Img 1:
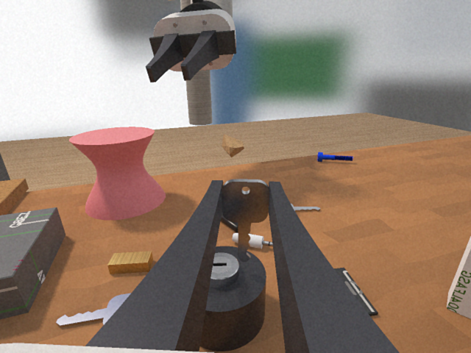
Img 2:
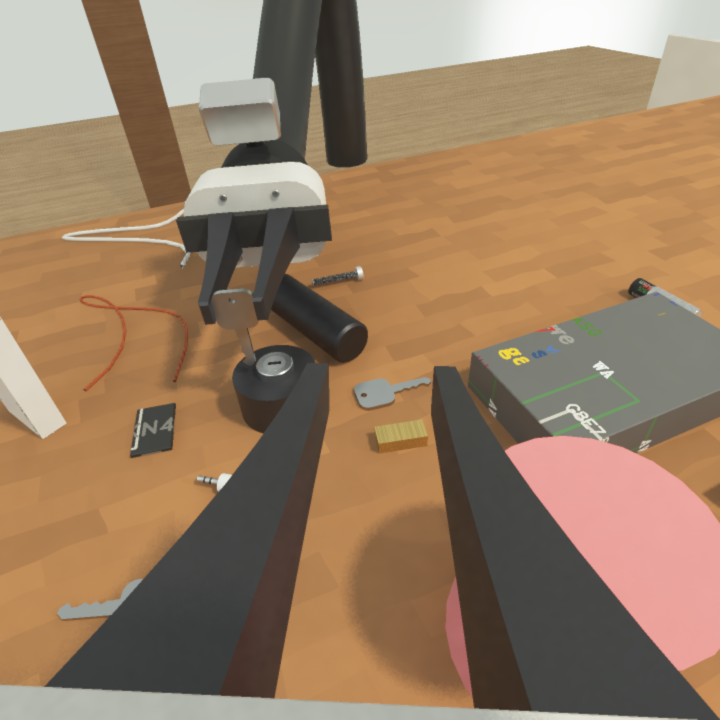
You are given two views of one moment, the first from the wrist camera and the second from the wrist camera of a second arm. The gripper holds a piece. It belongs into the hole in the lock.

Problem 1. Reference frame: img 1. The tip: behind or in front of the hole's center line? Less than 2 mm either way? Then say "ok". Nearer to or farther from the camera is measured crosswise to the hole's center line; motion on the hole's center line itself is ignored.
ok

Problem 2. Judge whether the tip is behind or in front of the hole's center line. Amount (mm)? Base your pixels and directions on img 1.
Behind, 0.6 mm

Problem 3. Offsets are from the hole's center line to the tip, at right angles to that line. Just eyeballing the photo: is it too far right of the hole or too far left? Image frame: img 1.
It's too far right.

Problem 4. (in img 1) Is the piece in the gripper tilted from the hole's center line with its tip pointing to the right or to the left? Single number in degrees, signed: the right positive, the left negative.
-1.1

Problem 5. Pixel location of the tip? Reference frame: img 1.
(244, 260)

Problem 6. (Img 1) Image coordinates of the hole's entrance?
(219, 264)

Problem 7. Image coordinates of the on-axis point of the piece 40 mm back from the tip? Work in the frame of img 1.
(245, 197)

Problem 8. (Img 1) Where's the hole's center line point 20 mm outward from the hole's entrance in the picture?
(218, 234)

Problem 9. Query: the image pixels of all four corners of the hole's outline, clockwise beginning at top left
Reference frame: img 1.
(213, 263), (226, 262), (226, 266), (212, 266)

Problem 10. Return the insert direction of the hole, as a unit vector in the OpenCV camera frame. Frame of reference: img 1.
[0.02, 0.92, 0.38]

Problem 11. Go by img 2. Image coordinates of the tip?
(250, 364)

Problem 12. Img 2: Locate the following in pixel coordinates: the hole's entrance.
(274, 363)

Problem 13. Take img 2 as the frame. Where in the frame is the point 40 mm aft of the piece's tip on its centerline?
(234, 305)

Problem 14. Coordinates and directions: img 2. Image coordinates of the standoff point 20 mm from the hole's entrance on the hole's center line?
(268, 335)

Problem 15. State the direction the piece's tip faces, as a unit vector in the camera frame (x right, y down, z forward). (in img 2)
[0.07, 0.78, 0.62]

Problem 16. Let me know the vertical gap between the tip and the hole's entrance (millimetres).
1.5 mm

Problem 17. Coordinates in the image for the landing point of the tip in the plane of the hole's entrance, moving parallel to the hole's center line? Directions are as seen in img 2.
(250, 366)

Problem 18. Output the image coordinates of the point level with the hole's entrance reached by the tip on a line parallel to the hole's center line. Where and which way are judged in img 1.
(244, 263)
